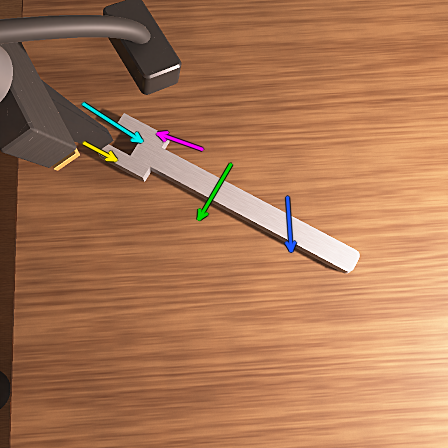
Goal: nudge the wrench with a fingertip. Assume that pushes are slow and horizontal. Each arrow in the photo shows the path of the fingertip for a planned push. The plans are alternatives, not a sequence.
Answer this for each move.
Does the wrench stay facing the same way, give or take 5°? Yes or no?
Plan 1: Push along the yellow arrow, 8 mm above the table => Yes
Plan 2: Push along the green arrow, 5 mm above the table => No
